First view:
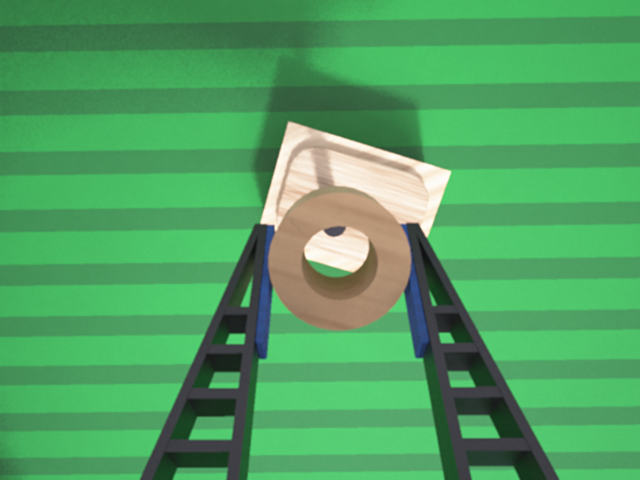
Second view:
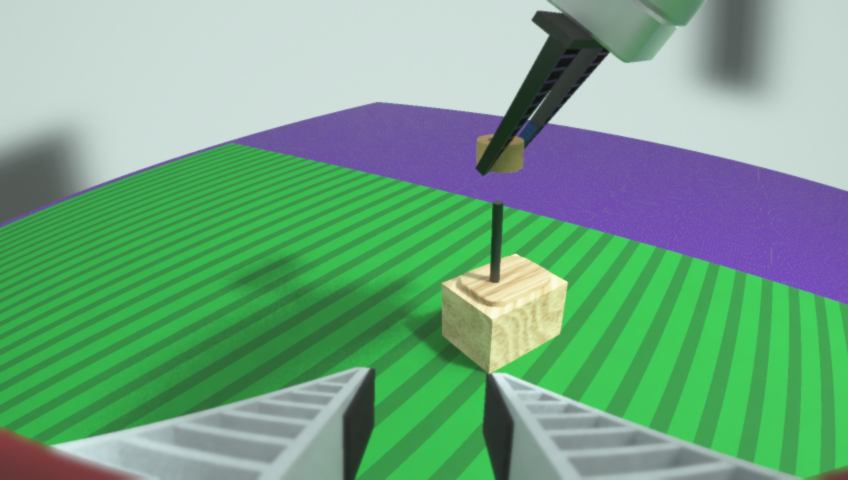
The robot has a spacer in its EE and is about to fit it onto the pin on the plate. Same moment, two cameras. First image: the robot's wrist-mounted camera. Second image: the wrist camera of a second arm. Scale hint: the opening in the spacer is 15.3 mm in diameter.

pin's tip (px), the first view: (334,225)
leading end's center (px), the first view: (336,245)
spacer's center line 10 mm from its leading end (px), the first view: (338,256)
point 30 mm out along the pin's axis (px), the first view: (338,248)
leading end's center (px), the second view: (499,165)
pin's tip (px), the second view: (498,202)
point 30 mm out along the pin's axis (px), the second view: (499,156)
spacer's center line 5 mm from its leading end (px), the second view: (500,157)
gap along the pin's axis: 24.2 mm
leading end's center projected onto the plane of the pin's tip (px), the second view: (498,202)
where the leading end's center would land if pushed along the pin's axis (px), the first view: (333,227)

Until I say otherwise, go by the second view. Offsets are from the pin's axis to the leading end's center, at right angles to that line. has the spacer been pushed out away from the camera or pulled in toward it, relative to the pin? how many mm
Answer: pulled in toward the camera, 0.6 mm

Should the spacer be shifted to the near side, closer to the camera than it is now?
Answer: No
